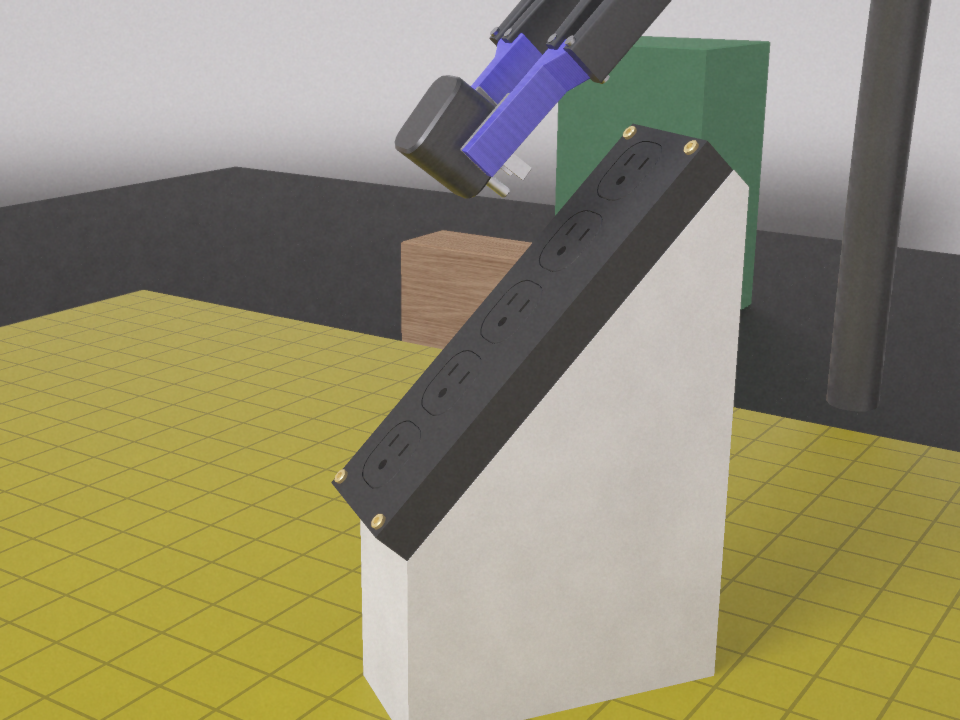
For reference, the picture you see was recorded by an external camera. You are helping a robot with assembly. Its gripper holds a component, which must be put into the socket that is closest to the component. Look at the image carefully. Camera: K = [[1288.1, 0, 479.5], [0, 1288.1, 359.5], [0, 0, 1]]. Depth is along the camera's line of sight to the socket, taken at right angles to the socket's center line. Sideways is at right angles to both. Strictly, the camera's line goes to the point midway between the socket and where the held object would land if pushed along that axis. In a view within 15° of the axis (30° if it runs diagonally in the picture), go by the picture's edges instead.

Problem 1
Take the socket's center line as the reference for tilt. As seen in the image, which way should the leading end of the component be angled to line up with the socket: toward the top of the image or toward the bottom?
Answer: bottom
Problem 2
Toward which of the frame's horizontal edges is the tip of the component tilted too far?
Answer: Toward the top edge
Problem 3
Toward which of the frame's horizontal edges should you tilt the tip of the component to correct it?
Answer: Toward the bottom edge
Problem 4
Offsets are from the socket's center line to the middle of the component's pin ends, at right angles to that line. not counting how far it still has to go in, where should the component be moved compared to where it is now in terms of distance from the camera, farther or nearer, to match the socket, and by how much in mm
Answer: farther, 2 mm
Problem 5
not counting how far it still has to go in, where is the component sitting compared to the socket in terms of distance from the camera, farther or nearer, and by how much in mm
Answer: nearer, 2 mm
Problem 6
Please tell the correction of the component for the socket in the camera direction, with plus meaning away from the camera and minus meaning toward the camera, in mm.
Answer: +2 mm
